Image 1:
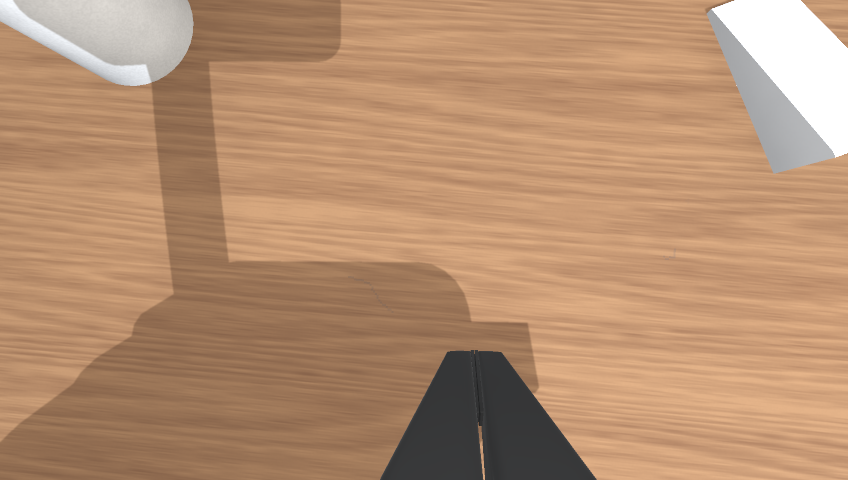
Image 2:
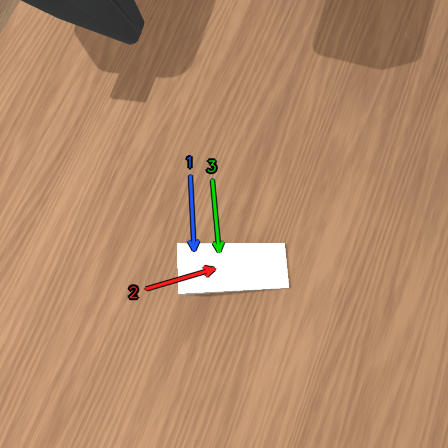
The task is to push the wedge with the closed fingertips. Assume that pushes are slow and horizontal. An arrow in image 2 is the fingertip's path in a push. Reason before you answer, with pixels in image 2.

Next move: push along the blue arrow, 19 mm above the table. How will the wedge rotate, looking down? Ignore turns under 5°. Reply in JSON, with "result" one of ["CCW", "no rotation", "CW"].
Center of mass: (220, 268)
Path: (190, 176) to (194, 249)
Looking along the push, its line passes 14 mm right of the center of mass.
Pushing on the right turns it counterclockwise.
Answer: {"result": "CCW"}
